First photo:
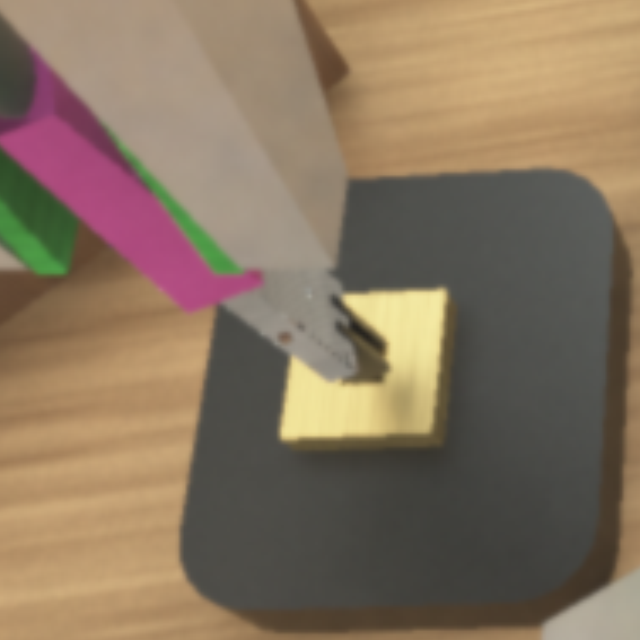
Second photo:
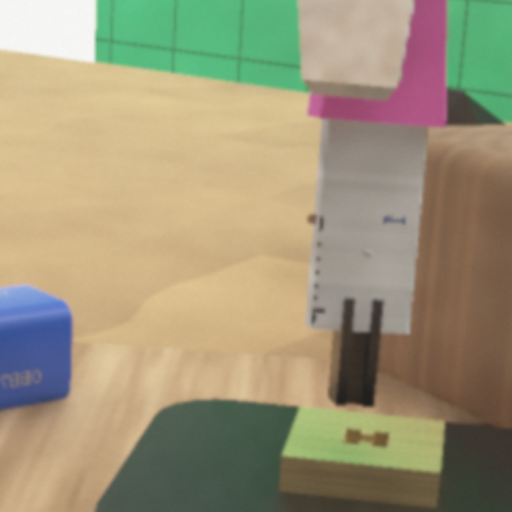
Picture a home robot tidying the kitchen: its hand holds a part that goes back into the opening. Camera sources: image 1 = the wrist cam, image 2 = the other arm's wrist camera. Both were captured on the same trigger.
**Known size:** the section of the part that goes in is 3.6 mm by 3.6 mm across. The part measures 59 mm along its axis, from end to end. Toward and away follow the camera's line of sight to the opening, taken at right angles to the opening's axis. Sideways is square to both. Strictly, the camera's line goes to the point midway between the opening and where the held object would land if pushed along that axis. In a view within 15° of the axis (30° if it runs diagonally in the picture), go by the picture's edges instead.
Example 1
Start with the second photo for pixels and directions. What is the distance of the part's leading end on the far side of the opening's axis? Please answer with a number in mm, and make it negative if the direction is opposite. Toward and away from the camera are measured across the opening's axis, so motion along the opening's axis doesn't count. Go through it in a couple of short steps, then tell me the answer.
The second photo: bottom at (350,402), opening at (366,437)
The first photo: bottom at (370,362), opening at (364,363)
Let g be the gap along the axis, d the offset away from the second photo's camera, and s the offset to the right in the second photo
s ≈ -1.8 mm
In the second photo it looks 3.0 mm out along the axis: 0.94 g + 0.33 d = 3.0
In the first photo it looks 0.5 mm across the axis (right is positive): -0.76 d + 0.65 s = 0.5
Solving: g = 4.0 mm, d = -2.2 mm
Answer: -2.2

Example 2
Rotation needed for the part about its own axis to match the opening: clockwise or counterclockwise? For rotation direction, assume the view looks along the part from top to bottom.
clockwise

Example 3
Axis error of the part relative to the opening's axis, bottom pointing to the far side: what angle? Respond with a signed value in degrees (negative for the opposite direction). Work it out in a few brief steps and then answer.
Bottom at (350,402)
20 mm back along its center line: (369,185)
If it were straight, that would be at (368,188)
The difference has a component of 4.6 px to the far side
At about 2.01 px/mm, that's 4.6 / 2.01 = 2.3 mm
Its top leans asin(2.3 / 20) = 7° that way, so its bottom points to the near side
Answer: -7

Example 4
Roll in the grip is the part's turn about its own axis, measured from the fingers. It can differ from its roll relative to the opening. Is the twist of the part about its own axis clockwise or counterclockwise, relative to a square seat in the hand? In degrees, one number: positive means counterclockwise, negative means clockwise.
17

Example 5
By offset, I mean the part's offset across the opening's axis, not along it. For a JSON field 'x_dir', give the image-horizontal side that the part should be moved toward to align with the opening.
right

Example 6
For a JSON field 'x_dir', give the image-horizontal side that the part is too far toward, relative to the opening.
left
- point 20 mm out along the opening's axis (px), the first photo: (278,270)
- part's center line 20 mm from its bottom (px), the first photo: (255,268)
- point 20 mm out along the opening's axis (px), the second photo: (384,229)
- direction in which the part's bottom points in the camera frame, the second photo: [-0.08, 0.98, 0.18]
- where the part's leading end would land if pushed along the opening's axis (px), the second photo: (347,443)
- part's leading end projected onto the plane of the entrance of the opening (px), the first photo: (385,378)
